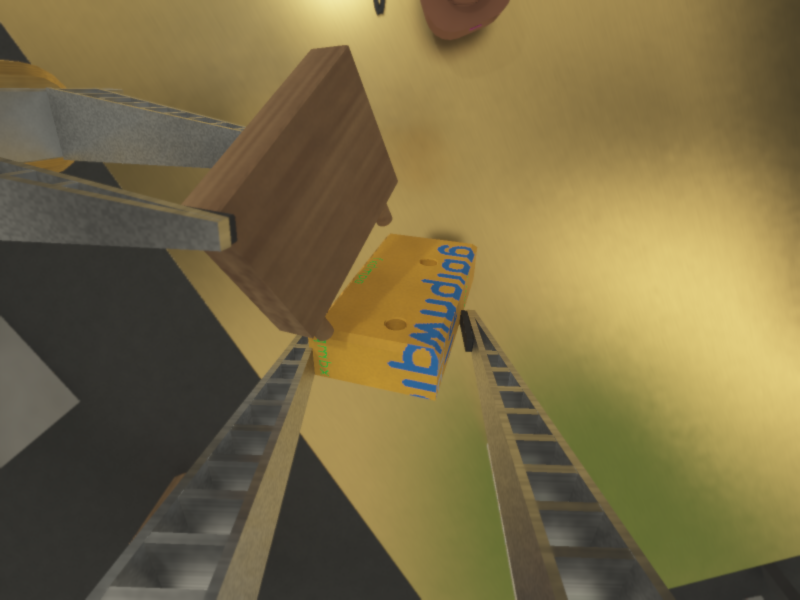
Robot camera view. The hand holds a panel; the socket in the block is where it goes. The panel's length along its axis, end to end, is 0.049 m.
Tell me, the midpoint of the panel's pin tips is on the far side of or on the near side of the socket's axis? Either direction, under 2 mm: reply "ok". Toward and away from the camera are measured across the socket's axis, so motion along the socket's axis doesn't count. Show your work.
Leading end at (357, 273), socket at (414, 289)
Gap along the axis ≈ 10.8 mm
Pushed straight in, it lands at (358, 306)
Its miss has a component of 17.1 px to the near side
Scale that way ≈ 1.68 px/mm
Offset = 17.1 / 1.68 = 10.2 mm
=> near side
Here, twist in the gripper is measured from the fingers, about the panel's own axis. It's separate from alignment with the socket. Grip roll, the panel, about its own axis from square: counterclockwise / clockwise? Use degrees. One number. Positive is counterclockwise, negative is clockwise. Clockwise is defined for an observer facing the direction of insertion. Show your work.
Across its leading end, its midline runs from (321, 341) to (388, 215)
Square in the fingers, that would run from (339, 343) to (372, 216)
So it's rolled about 14° clockwise
=> -14
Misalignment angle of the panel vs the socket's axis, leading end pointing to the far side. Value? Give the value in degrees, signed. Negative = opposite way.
22
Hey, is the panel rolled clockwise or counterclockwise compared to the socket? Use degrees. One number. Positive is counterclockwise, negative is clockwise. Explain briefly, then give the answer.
Across its leading end, its midline runs from (321, 341) to (388, 215)
Matched to the socket, that would run from (333, 343) to (377, 215)
So it's rolled about 9° clockwise
=> -9
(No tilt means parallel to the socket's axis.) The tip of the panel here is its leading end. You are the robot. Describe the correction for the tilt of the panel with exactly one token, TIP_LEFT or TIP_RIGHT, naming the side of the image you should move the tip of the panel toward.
TIP_LEFT
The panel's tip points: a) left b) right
b
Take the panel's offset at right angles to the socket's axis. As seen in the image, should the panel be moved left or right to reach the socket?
Right
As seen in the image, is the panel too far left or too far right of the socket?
Too far left
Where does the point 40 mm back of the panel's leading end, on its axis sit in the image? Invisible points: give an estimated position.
(290, 157)
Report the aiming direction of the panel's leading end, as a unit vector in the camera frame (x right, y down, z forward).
[0.29, 0.56, 0.78]
